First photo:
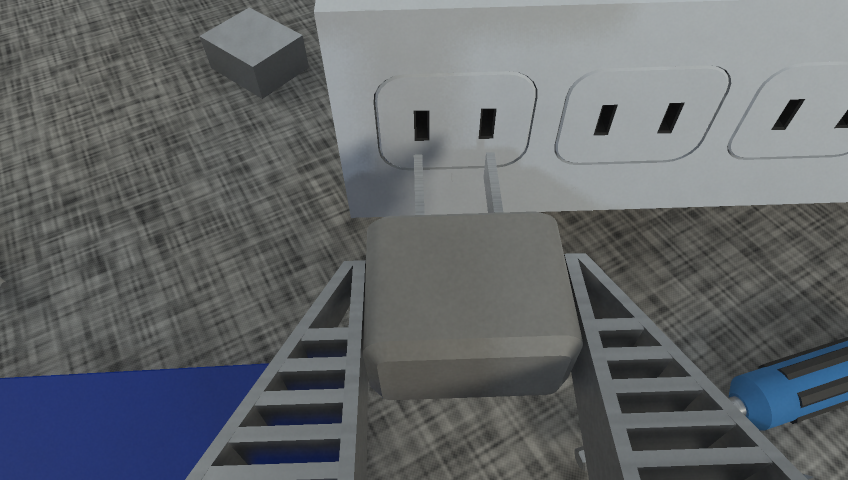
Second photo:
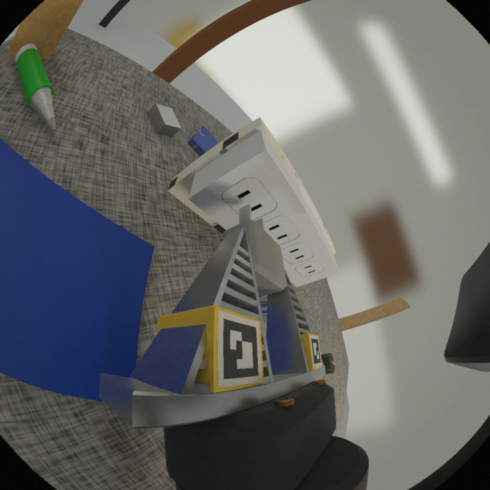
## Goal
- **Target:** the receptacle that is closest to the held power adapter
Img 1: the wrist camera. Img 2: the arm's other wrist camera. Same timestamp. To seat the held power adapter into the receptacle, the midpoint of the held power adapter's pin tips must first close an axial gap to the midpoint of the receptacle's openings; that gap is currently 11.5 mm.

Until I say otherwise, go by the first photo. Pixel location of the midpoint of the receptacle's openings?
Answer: (454, 125)
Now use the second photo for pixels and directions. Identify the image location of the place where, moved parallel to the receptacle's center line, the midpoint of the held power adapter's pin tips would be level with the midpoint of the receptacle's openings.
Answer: (250, 199)
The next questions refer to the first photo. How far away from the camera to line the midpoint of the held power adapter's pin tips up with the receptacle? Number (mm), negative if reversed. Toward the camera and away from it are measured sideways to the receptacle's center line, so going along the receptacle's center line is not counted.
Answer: 1.1
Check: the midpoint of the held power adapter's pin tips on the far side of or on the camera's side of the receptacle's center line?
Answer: Camera's side
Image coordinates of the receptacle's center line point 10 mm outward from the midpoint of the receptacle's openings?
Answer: (458, 162)
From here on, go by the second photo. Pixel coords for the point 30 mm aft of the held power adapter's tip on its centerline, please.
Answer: (255, 262)
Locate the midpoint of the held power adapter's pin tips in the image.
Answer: (251, 213)
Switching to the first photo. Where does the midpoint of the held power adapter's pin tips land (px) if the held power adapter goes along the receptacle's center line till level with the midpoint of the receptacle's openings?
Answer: (449, 121)
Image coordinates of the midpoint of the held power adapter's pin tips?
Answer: (453, 164)
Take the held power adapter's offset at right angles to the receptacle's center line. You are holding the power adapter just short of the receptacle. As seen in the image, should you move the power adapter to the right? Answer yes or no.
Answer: Yes
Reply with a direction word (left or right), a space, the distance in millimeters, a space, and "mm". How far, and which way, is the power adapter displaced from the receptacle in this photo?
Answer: left 0.9 mm
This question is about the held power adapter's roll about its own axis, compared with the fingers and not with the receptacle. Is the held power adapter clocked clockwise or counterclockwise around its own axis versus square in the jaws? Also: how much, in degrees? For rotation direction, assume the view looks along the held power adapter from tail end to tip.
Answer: 0°
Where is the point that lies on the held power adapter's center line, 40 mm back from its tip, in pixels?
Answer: (471, 373)
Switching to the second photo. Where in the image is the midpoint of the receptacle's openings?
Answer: (250, 201)
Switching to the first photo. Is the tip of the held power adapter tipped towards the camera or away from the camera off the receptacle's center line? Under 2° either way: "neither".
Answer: neither
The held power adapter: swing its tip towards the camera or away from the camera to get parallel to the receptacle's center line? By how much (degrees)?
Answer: 0°
